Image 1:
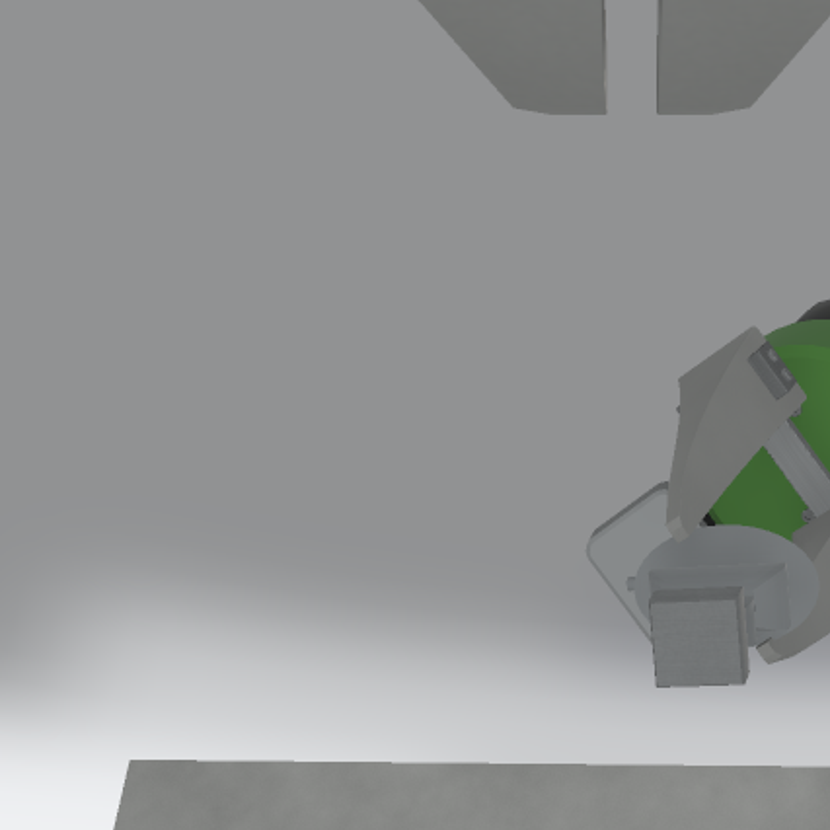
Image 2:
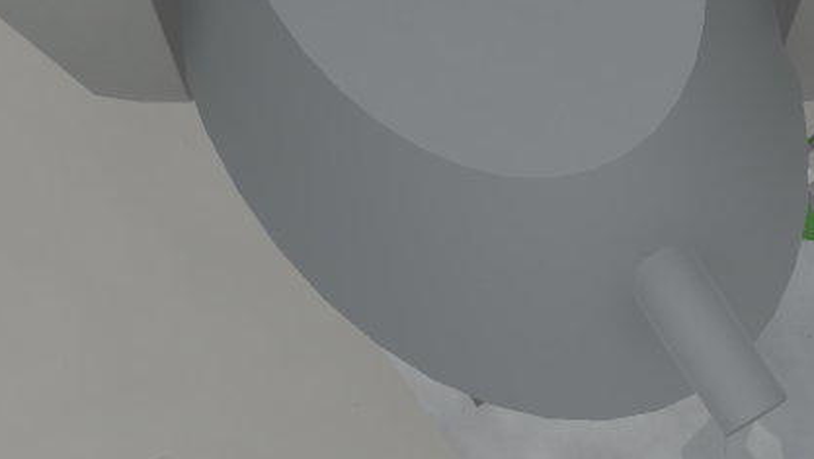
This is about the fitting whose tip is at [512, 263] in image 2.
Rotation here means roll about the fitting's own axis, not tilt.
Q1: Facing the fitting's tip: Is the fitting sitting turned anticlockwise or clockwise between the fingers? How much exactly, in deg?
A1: clockwise, 31°
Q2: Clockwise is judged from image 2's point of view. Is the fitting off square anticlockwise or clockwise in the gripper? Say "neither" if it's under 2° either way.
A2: anticlockwise
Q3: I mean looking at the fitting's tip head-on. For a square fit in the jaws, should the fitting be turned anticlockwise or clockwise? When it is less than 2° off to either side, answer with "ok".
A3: anticlockwise
